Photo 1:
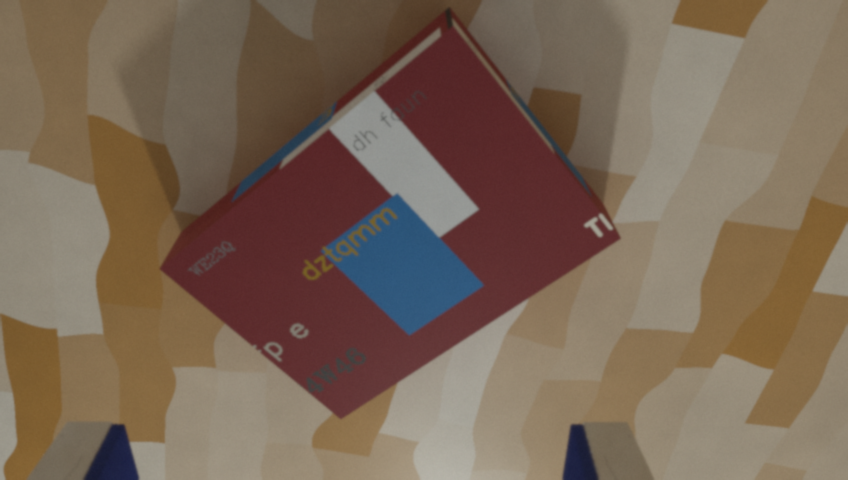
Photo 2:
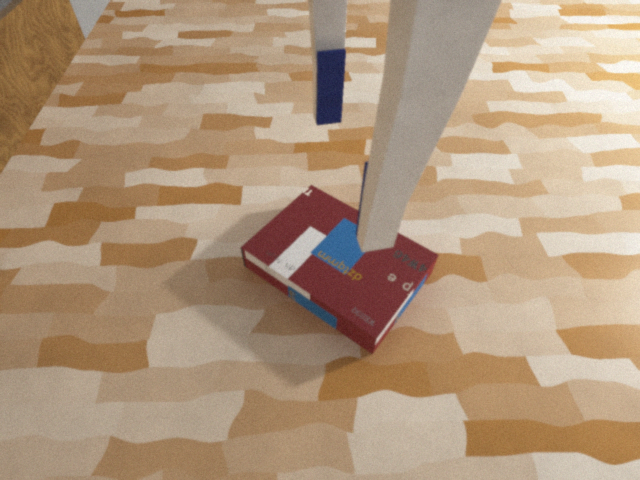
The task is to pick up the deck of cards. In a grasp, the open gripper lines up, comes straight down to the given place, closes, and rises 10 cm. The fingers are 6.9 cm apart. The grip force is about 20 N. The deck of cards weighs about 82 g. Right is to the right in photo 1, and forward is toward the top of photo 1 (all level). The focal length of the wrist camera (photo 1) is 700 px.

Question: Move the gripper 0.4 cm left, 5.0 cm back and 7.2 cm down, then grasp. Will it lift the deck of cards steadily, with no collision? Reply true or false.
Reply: false

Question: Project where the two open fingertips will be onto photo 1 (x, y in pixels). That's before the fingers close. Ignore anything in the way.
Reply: (243, 383) and (485, 384)
